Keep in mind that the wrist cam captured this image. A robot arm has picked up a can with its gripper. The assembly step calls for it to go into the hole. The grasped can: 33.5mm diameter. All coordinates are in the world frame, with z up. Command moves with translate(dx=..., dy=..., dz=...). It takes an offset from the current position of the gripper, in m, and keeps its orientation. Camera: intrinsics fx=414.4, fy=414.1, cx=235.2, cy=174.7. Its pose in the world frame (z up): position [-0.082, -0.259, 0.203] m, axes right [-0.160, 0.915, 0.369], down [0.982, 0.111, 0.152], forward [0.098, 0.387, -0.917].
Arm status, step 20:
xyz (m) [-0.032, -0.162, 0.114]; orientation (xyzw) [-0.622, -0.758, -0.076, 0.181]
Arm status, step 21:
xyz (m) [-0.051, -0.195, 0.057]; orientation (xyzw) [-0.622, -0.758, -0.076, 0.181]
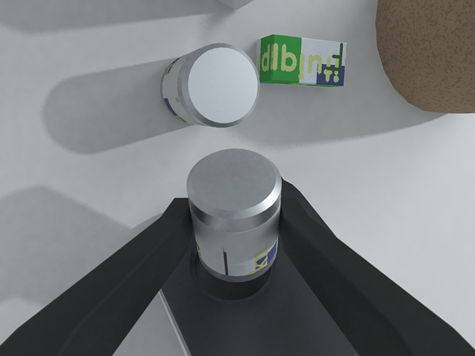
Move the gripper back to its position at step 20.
translate(dx=0.019, dy=0.033, dz=0.057)

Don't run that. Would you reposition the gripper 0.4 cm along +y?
translate(dx=0.000, dy=0.004, dz=0.000)
